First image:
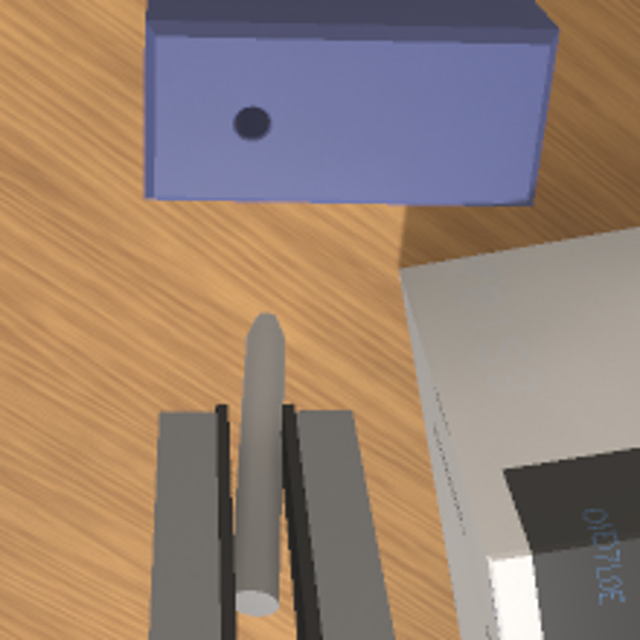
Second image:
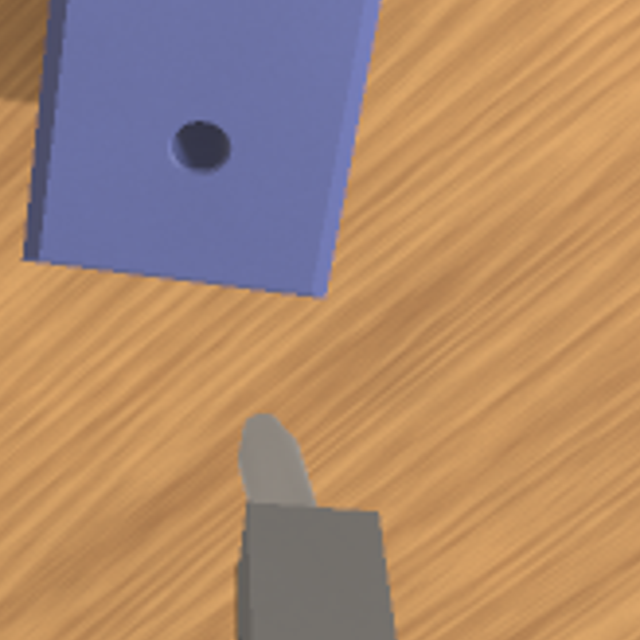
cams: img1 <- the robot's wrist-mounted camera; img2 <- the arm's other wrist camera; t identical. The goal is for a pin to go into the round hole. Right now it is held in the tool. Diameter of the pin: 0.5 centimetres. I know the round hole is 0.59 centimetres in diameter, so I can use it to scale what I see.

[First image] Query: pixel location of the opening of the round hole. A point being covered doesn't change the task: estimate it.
[252, 123]

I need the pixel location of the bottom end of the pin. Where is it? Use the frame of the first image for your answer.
[266, 319]

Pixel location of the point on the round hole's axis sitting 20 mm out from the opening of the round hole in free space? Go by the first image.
[259, 190]

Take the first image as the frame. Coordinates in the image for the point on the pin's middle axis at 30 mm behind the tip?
[255, 568]

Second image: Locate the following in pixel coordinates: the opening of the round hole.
[199, 148]

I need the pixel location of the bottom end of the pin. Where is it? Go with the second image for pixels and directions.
[260, 425]

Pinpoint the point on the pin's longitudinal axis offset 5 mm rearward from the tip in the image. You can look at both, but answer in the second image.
[274, 476]

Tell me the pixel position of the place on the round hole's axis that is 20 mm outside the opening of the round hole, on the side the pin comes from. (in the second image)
[191, 264]

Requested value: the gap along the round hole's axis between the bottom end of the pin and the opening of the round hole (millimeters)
40.0 mm

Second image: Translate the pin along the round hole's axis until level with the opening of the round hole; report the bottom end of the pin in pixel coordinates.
[259, 156]

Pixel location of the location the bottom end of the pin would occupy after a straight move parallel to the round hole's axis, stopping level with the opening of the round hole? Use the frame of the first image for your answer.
[250, 157]

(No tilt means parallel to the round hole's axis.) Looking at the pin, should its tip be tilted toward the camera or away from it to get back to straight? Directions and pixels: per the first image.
away

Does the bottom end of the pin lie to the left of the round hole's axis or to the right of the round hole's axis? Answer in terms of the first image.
left

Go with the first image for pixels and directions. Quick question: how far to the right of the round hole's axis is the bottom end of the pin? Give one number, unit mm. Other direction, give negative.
-0.9

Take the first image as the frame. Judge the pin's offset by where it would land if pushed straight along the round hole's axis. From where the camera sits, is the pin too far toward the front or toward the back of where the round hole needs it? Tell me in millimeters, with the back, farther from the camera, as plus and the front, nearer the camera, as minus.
+6.3 mm

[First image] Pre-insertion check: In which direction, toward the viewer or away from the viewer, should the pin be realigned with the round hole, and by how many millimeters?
Toward the viewer, 6.3 mm

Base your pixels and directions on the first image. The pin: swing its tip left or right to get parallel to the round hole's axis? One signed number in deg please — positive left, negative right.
7

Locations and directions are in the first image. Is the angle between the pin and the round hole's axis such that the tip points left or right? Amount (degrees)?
right, 7°
